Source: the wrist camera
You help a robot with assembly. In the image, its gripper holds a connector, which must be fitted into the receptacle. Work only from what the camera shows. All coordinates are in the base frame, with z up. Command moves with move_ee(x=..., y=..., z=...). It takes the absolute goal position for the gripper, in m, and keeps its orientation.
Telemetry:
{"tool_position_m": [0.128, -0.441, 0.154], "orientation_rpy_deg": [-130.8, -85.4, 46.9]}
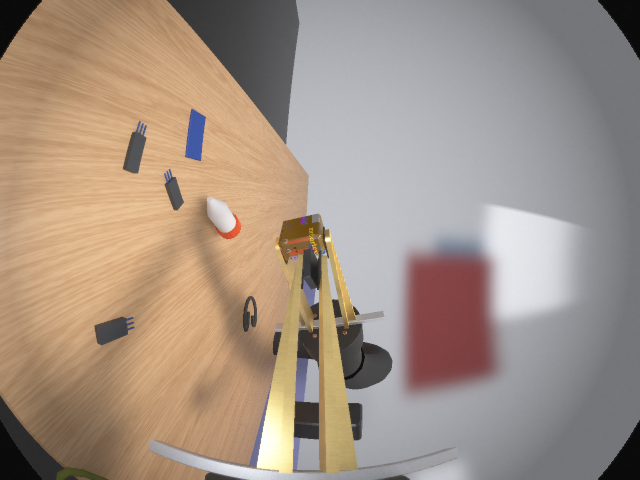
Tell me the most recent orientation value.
[-130.8, -85.4, 46.9]
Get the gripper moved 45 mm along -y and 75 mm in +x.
move_ee(x=0.203, y=-0.486, z=0.154)
